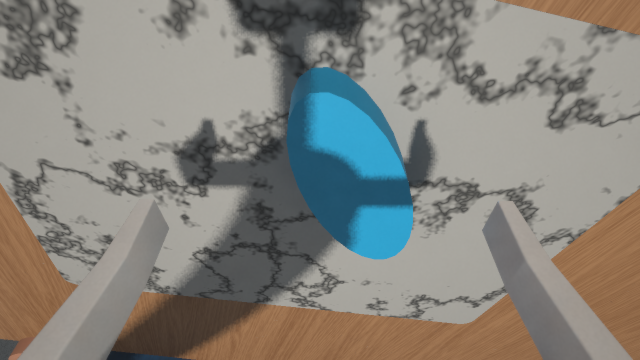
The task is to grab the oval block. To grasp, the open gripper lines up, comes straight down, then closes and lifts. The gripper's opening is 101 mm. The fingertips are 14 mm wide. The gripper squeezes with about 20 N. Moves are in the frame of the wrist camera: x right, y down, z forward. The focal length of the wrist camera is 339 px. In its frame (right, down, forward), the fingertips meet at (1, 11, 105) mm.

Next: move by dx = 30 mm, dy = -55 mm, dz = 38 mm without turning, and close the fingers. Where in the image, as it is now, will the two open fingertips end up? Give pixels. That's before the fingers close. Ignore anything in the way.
(275, 74) and (516, 74)

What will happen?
A finger catches its edge, and pushes it aside.
